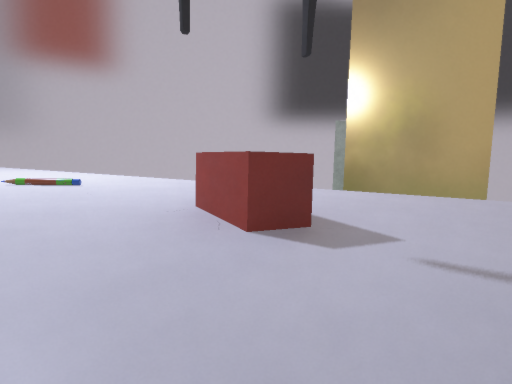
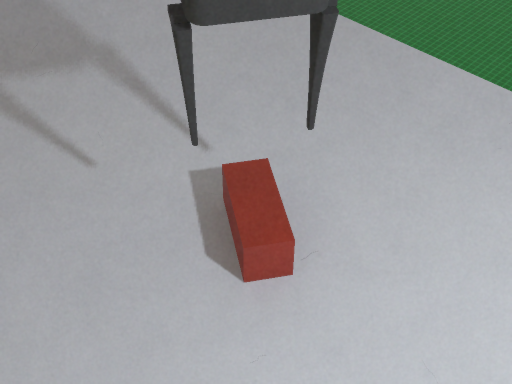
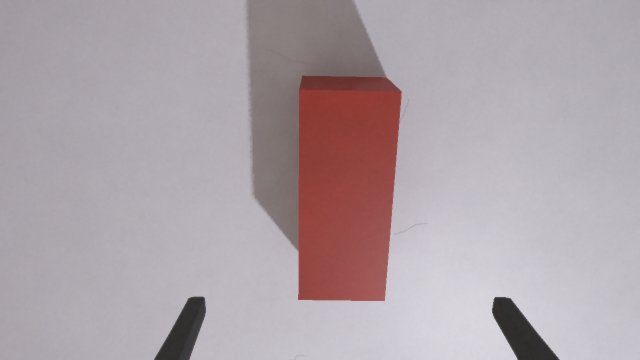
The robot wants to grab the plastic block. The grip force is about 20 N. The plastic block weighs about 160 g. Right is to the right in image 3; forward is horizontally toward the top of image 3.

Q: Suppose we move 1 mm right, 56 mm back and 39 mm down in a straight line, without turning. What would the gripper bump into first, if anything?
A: Nothing
